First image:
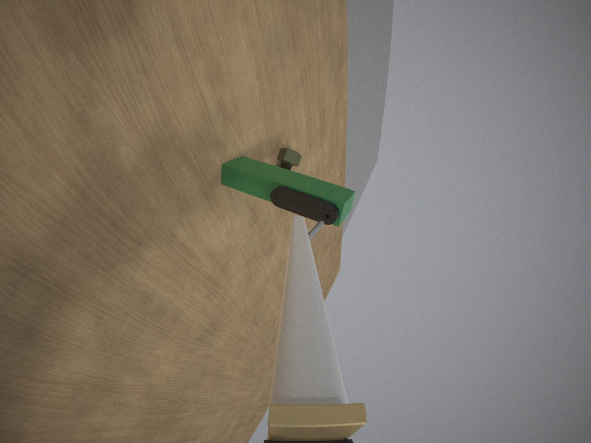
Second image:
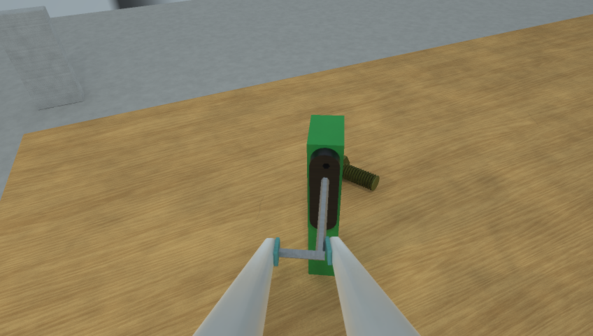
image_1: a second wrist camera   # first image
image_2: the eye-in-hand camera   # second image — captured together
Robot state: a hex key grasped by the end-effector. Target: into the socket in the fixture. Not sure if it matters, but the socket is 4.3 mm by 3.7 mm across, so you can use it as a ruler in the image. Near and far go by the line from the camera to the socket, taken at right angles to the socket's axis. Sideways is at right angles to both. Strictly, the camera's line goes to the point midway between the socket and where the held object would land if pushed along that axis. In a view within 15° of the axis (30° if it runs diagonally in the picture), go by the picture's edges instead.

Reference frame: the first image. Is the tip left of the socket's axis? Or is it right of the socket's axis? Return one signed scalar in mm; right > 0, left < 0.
0.0
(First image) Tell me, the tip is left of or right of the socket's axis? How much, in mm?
0.0 mm
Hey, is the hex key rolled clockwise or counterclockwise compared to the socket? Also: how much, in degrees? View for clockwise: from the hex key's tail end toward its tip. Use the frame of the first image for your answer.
Hard to tell from this view: somewhere between 33° clockwise and 5° counterclockwise. A closer look or another angle would help.
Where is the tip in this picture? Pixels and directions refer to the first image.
(321, 222)
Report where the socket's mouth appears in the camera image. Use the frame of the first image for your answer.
(327, 216)
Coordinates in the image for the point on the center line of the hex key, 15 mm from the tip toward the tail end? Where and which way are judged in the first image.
(314, 231)
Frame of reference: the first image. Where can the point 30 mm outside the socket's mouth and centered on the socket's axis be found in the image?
(312, 233)
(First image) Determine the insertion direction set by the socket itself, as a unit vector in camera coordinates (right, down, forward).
[0.45, -0.40, 0.80]
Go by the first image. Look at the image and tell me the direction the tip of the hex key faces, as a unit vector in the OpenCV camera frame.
[0.44, -0.40, 0.80]
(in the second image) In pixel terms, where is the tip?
(325, 179)
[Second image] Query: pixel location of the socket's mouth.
(326, 166)
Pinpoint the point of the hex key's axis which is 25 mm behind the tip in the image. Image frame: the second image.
(322, 214)
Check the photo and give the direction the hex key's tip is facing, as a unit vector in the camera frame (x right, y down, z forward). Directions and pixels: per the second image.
[0.11, -0.61, 0.78]
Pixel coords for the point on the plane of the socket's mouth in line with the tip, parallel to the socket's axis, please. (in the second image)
(326, 165)
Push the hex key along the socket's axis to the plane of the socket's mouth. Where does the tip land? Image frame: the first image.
(327, 216)
